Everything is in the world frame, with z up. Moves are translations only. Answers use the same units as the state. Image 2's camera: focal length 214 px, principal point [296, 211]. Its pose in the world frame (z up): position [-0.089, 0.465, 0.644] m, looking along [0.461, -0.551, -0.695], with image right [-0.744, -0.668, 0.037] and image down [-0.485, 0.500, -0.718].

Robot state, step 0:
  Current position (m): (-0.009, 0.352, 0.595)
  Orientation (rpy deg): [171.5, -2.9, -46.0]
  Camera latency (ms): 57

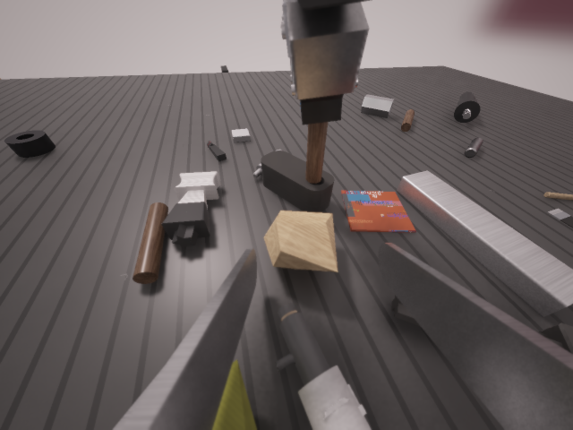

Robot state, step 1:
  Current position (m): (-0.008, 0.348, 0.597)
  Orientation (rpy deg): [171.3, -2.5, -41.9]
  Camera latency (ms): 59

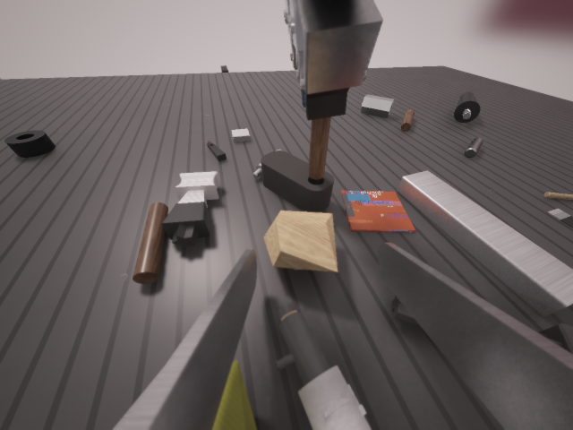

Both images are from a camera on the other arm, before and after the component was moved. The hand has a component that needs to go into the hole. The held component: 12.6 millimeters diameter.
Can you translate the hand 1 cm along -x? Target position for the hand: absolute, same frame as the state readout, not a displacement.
(-0.018, 0.348, 0.597)

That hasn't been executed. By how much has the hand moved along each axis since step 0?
(0.001, -0.004, 0.002)

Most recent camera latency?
59 ms
